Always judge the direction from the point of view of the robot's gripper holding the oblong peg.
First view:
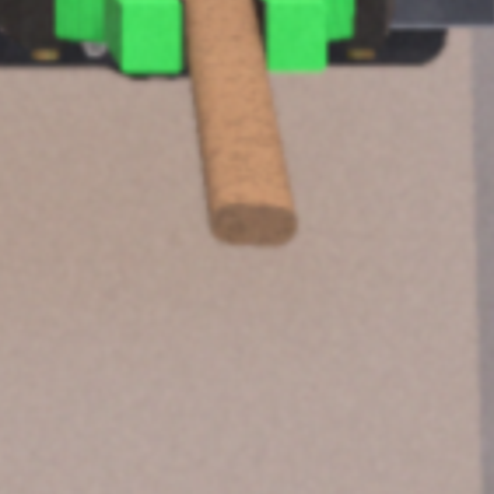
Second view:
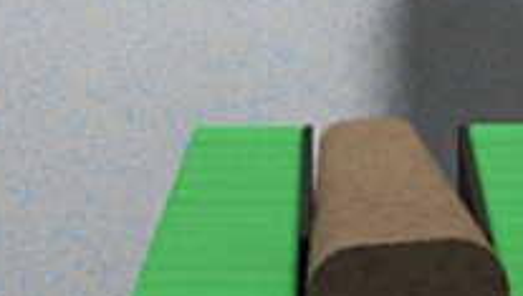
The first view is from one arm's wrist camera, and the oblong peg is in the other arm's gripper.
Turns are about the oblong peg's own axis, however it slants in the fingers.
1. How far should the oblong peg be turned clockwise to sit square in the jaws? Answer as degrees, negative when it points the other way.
4
